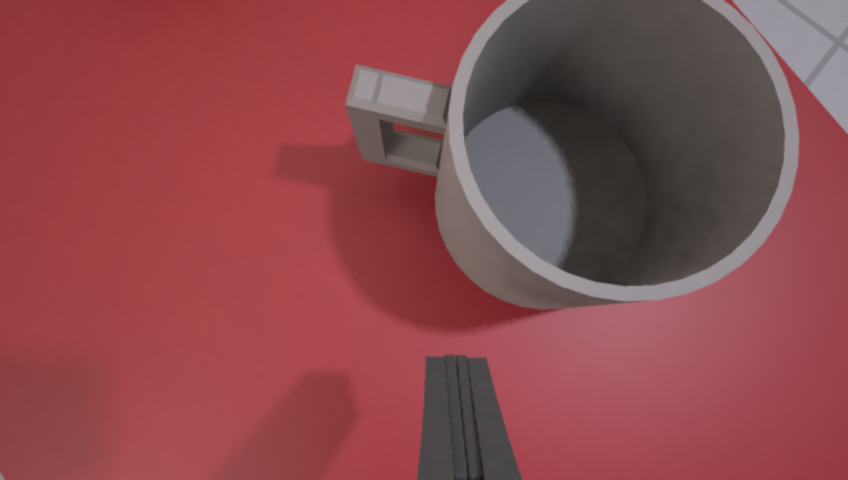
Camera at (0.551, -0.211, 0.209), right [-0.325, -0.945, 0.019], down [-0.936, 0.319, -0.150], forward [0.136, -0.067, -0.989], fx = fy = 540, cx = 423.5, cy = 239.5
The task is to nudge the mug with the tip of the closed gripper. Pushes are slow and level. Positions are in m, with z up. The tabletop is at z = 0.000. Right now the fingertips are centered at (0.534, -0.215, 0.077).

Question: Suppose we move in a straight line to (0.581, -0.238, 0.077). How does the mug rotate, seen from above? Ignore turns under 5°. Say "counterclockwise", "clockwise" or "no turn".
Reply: clockwise

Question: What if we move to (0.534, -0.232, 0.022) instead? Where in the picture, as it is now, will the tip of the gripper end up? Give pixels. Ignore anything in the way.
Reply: (488, 349)
